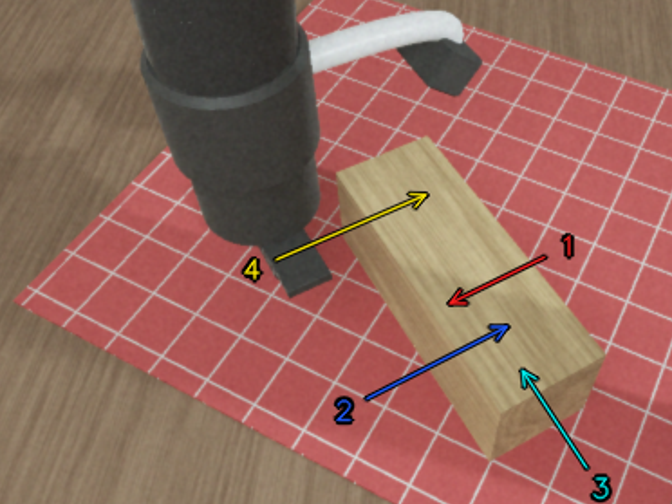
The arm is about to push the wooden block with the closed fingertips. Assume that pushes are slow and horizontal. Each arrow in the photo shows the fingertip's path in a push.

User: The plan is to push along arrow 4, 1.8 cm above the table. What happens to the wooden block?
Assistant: It slides, and turns clockwise by about 30° (seen from above).
